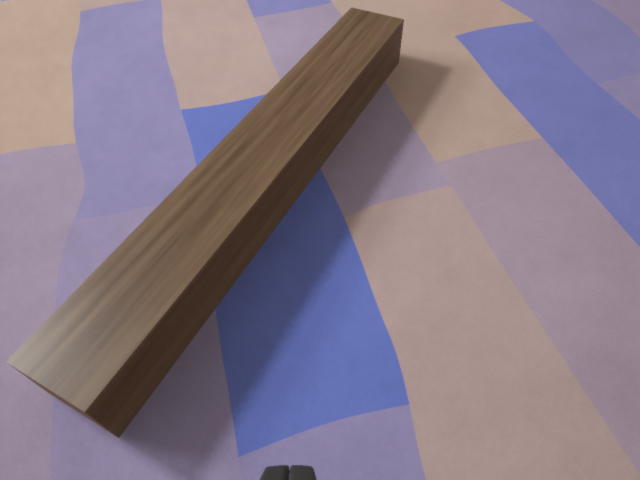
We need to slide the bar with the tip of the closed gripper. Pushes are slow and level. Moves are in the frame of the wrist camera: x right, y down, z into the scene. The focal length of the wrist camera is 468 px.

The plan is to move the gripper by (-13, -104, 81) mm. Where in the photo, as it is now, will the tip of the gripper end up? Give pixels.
(271, 126)

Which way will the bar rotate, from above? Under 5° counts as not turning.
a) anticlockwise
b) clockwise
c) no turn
c

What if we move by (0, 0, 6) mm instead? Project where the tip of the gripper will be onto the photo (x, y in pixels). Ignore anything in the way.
(291, 465)

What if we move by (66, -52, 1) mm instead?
(562, 261)

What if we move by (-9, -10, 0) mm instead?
(250, 433)

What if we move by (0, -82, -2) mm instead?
(289, 132)
